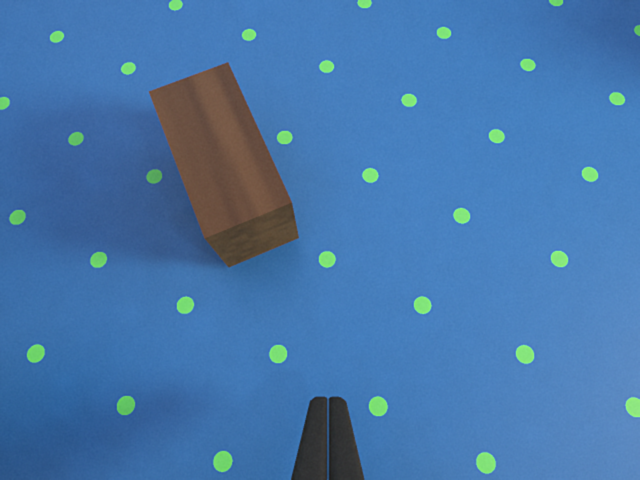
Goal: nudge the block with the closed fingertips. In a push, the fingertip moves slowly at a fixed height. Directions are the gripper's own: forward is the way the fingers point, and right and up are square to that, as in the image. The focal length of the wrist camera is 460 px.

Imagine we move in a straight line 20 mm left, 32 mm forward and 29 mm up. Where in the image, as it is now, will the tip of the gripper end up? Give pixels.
(245, 213)

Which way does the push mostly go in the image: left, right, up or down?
up

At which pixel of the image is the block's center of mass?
(228, 169)

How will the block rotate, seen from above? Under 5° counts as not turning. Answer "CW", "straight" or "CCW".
straight

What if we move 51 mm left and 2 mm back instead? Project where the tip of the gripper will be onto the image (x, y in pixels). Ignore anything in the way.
(79, 410)

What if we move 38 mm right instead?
(514, 407)

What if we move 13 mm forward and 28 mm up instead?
(328, 259)

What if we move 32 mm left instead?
(175, 404)
